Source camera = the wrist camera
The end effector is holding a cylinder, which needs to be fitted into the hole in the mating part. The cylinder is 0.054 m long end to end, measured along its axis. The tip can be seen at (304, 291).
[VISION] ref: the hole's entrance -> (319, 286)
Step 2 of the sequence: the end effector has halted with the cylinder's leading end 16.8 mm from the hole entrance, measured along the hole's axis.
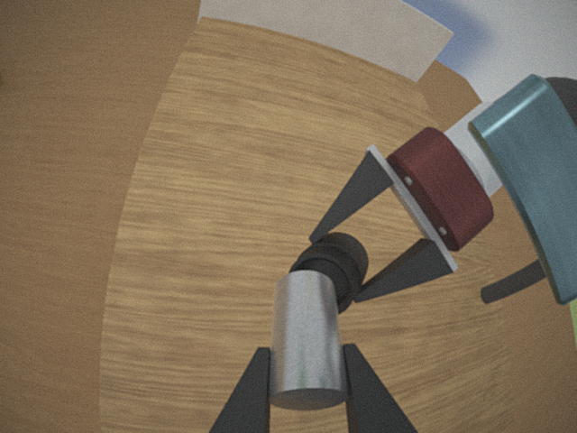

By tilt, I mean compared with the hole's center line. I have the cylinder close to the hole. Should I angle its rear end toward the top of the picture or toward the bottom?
Top
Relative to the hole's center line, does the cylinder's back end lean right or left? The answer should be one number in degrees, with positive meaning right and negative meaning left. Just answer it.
21
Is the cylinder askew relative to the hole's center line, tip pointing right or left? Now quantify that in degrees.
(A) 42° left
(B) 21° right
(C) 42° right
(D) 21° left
D
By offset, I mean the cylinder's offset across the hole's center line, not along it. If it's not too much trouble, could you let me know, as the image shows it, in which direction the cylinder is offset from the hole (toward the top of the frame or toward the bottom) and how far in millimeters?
Toward the top of the frame, 4.5 mm
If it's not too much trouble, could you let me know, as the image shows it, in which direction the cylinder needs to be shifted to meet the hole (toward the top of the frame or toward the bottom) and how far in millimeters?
Toward the bottom of the frame, 4.5 mm
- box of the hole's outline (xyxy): [294, 261, 346, 310]
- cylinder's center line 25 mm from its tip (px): (306, 336)
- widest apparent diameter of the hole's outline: 54 px
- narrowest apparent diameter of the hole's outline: 47 px
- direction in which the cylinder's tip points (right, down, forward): [0.01, -0.57, 0.82]
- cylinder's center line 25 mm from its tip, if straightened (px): (282, 316)
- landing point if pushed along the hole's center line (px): (315, 278)
